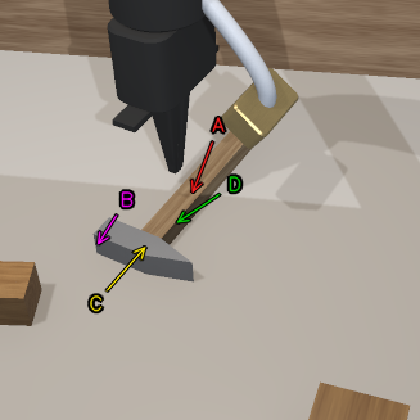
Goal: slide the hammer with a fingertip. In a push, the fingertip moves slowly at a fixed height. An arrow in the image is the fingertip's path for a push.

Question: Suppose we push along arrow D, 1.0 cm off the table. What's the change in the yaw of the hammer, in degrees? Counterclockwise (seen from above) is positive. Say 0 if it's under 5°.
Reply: 8
